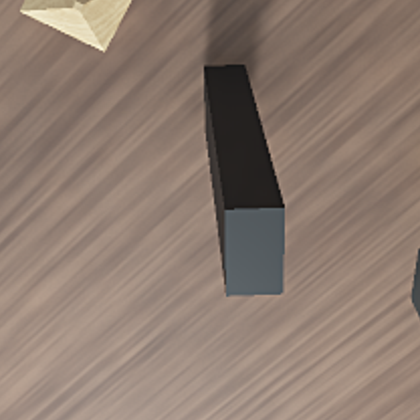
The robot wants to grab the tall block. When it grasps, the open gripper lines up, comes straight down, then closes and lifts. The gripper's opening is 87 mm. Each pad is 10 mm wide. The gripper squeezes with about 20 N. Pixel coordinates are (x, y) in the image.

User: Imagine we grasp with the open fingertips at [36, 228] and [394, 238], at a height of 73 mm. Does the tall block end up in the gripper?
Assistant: Yes.
